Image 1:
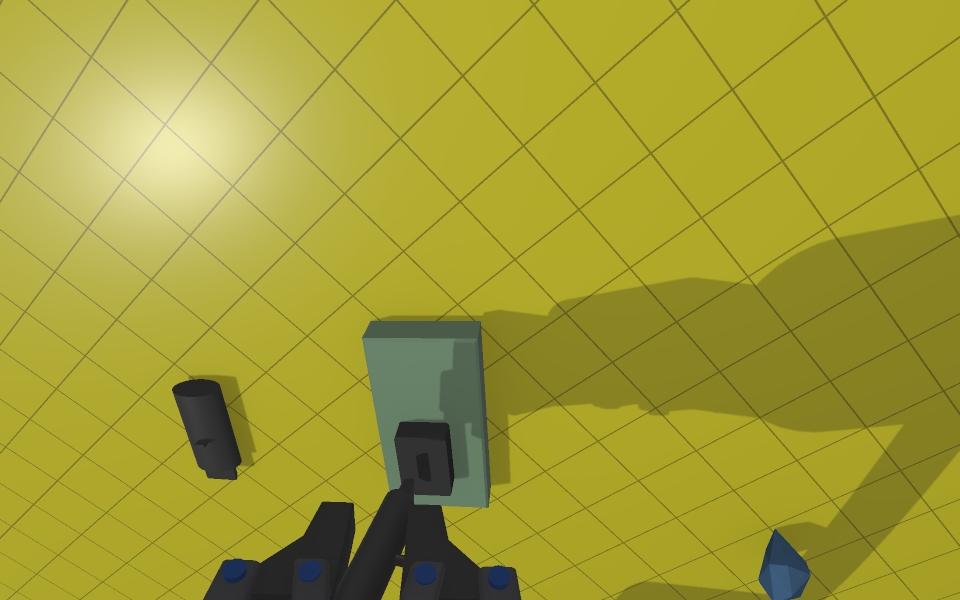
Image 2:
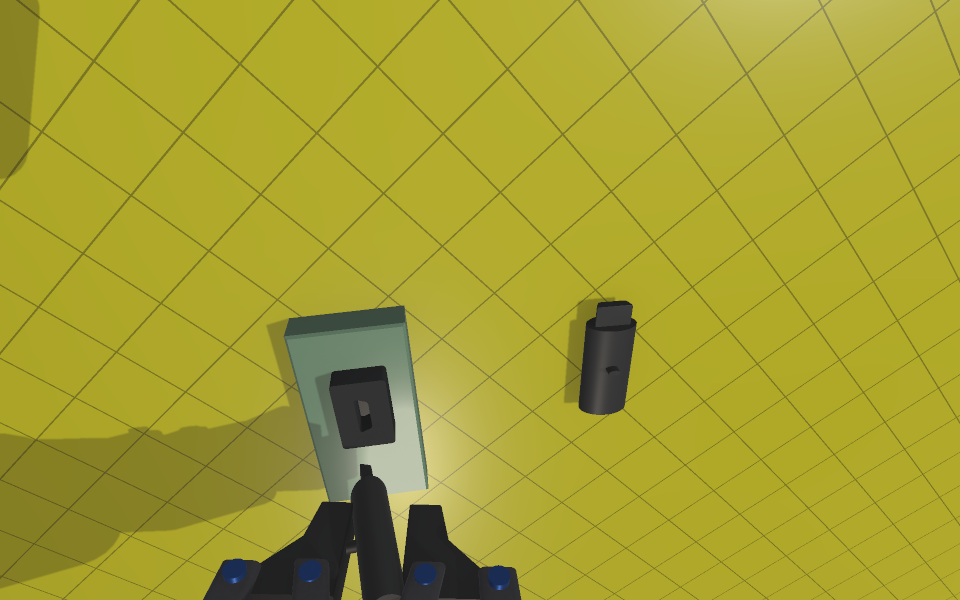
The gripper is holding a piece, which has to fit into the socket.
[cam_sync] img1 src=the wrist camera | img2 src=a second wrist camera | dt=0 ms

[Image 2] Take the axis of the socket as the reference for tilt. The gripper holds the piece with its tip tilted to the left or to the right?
The tip is tilted to the left.
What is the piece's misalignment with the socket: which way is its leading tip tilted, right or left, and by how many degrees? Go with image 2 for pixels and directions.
Left, 9 degrees
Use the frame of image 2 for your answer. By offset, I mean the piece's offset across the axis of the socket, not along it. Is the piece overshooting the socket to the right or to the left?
right
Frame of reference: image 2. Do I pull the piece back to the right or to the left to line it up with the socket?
left
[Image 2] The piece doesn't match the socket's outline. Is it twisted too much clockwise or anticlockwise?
clockwise
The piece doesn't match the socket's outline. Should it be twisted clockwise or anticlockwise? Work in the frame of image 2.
anticlockwise
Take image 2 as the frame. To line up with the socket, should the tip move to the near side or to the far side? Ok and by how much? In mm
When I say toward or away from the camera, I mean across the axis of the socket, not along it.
near side, 6.8 mm
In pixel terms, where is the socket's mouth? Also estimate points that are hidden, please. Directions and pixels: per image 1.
(423, 467)
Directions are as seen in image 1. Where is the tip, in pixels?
(408, 491)
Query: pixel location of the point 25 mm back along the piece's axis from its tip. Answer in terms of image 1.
(368, 575)
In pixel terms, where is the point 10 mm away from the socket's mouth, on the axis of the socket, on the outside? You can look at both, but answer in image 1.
(416, 494)
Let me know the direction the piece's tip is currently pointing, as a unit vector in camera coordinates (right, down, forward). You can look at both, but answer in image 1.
[0.26, -0.45, 0.86]
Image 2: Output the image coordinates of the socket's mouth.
(363, 415)
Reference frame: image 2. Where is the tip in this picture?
(365, 477)
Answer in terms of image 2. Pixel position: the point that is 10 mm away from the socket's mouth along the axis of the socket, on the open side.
(361, 442)
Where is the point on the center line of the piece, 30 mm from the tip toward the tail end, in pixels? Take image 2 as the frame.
(382, 584)
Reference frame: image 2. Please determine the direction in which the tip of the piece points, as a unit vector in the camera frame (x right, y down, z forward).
[-0.28, -0.49, 0.83]
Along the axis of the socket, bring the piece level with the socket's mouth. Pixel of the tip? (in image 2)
(368, 434)
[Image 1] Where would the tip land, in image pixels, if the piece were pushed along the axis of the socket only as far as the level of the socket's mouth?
(420, 449)
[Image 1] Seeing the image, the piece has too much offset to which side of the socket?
The left
